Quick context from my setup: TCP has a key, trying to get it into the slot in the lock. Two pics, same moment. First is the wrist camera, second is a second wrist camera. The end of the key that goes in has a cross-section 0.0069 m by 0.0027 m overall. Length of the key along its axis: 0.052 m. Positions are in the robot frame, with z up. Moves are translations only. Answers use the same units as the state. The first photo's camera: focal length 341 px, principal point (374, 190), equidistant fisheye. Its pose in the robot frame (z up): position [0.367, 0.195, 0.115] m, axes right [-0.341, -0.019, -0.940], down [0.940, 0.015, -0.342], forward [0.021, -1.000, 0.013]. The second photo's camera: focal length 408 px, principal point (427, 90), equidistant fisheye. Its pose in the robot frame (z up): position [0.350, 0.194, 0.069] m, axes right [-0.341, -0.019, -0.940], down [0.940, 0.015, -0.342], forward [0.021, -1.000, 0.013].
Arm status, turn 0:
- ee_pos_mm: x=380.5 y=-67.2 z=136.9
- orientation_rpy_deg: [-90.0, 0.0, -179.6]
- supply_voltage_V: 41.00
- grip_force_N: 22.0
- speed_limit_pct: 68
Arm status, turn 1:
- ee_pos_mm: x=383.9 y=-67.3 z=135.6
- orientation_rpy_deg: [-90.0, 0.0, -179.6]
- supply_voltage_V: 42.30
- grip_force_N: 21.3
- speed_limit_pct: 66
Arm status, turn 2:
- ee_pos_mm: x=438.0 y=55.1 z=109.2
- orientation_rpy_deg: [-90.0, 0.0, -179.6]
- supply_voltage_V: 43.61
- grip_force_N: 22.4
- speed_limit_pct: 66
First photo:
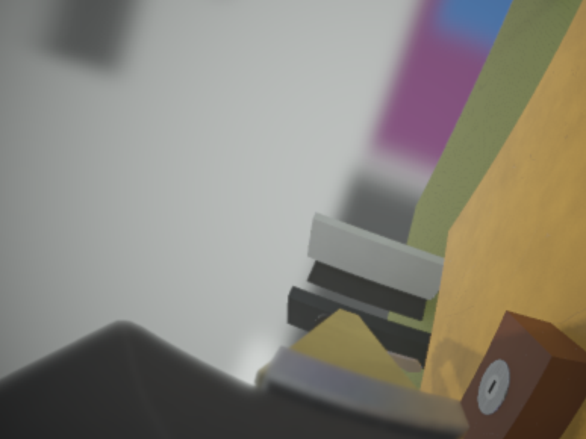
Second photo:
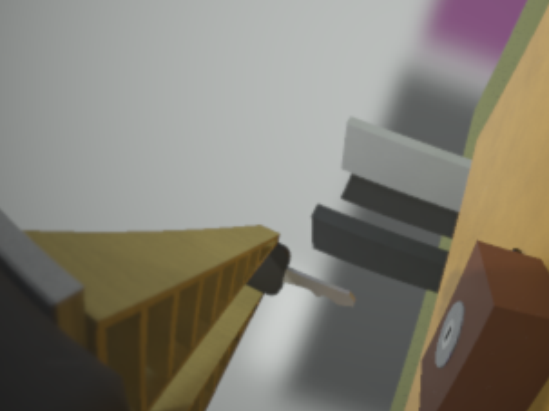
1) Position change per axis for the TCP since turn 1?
x=54.1 y=122.4 z=-26.4

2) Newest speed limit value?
66%
